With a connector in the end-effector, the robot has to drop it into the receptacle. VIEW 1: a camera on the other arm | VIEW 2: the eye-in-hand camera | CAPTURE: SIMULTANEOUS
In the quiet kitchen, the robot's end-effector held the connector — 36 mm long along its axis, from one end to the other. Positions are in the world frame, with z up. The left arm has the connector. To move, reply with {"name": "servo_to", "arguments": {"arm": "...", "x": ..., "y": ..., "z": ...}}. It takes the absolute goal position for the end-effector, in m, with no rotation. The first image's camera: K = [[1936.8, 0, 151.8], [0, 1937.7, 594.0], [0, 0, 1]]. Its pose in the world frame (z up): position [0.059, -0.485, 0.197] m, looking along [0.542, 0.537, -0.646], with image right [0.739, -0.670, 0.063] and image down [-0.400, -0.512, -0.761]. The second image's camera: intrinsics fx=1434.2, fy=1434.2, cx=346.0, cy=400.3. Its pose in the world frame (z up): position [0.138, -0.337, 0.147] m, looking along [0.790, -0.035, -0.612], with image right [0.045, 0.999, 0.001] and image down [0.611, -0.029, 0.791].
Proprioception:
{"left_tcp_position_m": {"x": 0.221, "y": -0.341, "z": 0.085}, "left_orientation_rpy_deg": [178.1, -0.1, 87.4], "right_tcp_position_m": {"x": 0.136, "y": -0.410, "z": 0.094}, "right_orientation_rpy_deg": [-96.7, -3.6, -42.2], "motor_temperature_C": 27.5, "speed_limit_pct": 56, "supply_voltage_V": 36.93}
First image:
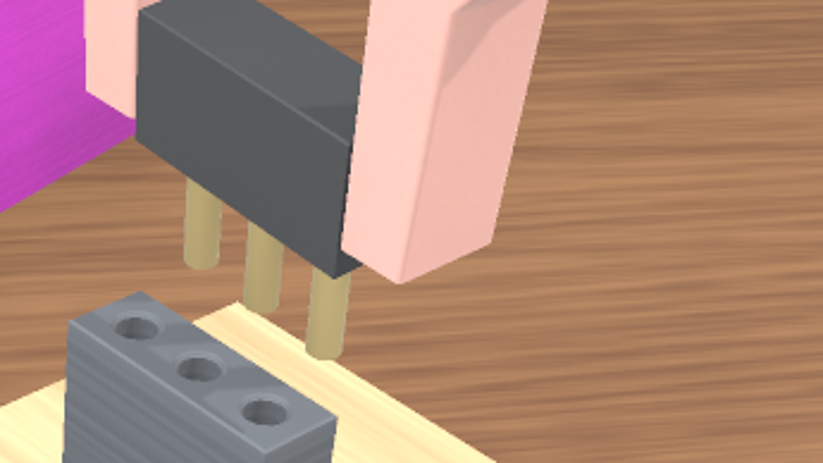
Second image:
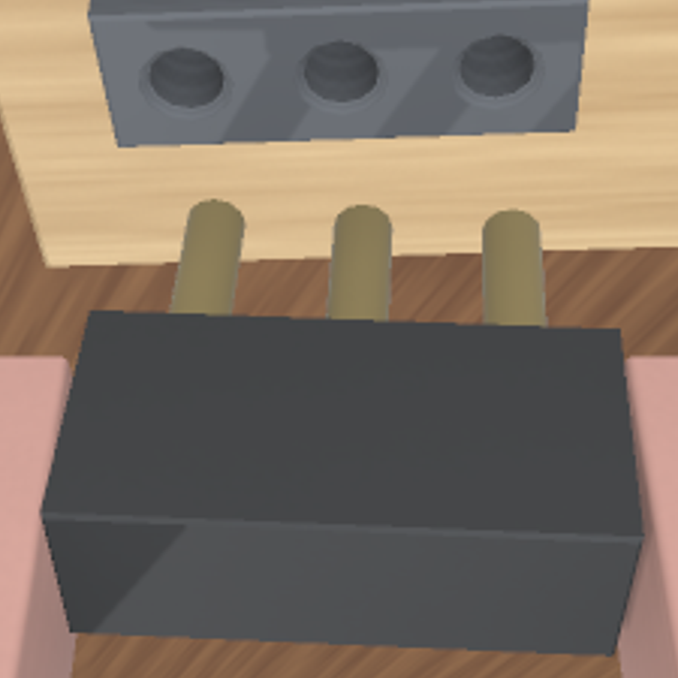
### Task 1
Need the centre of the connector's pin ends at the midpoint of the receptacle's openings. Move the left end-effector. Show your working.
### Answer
Now at {"x": 0.221, "y": -0.341, "z": 0.085}
Move by {"x": -0.012, "y": -0.001, "z": -0.004}
x: 0.221 - 0.012 = 0.209
y: -0.341 - 0.001 = -0.342
z: 0.085 - 0.004 = 0.081
So: {"name": "servo_to", "arguments": {"arm": "left", "x": 0.209, "y": -0.342, "z": 0.081}}
